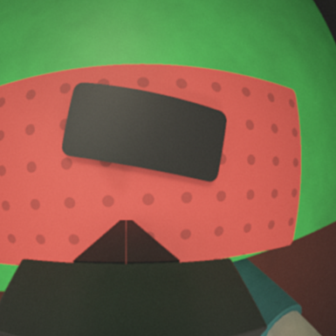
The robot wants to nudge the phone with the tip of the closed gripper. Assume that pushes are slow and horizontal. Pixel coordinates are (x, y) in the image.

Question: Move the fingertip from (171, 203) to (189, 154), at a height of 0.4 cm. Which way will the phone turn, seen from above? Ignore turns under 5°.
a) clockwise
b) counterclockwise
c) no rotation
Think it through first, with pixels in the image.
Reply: In the image, it goes mostly up.
The center of mass is at (147, 129).
The push's line passes right of the center of mass.
Pushing up, right of the center of mass, turns it counterclockwise.
Answer: b
